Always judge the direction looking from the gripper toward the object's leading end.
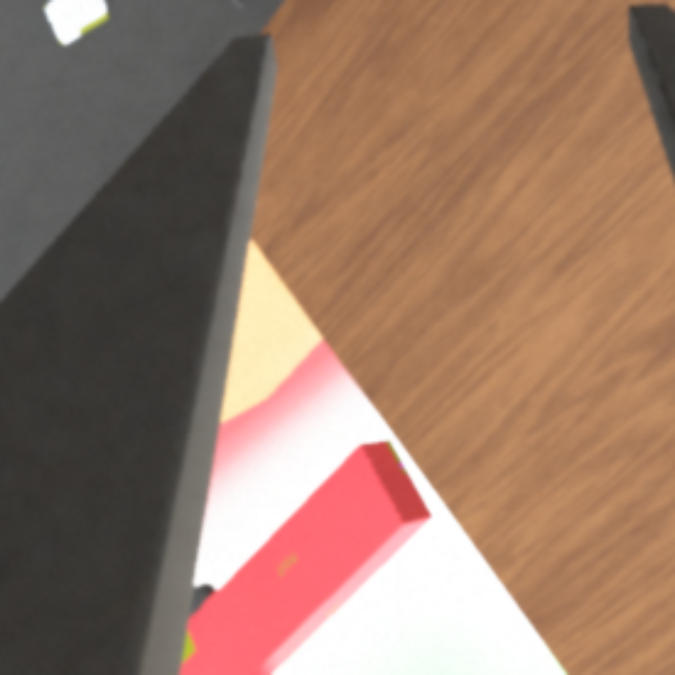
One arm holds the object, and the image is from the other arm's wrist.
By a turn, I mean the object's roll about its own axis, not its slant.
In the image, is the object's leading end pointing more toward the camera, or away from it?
toward

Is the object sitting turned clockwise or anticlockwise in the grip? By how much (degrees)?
14° anticlockwise
